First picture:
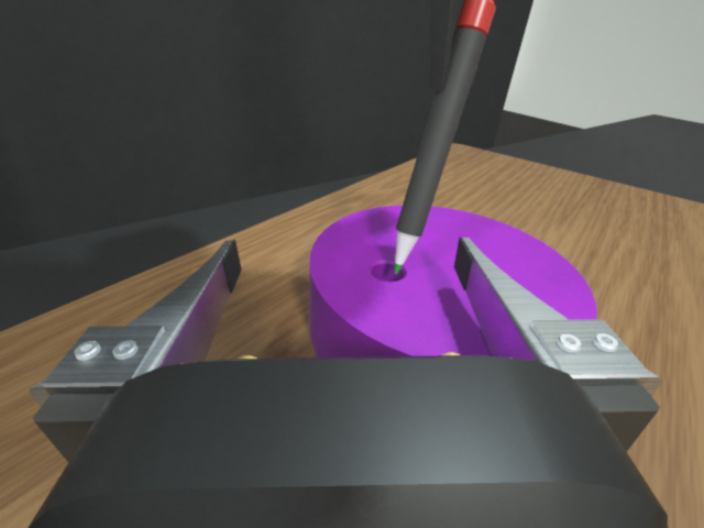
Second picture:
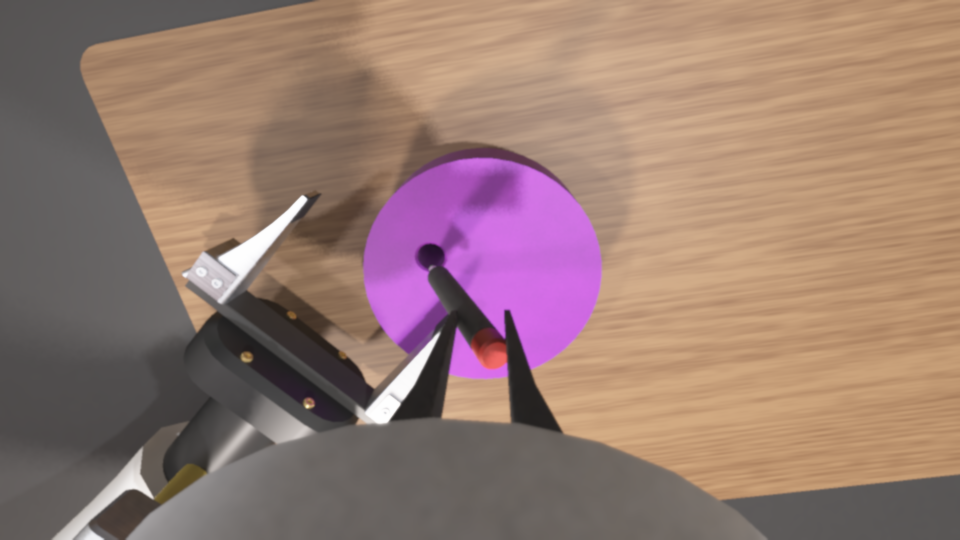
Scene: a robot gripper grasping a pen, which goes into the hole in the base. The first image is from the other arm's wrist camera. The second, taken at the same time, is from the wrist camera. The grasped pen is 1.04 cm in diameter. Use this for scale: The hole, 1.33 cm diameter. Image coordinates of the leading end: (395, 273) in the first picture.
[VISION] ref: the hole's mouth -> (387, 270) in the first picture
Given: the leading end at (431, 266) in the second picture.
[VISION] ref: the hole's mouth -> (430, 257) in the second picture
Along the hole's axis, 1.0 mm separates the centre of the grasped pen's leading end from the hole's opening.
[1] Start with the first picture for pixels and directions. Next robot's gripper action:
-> Swing the pen's rear end 7.8° to the left and 17.4° toward the viewer, pivoting on its leading end. Move the pen 0.003 m to the left and 0.003 m away from the viewer. Then slide it straight in.
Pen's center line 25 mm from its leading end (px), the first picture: (414, 212)
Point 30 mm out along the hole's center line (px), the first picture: (397, 201)
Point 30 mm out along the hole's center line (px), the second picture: (422, 282)
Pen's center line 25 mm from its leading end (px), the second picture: (442, 282)
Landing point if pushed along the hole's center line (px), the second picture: (431, 265)
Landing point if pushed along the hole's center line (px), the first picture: (395, 275)
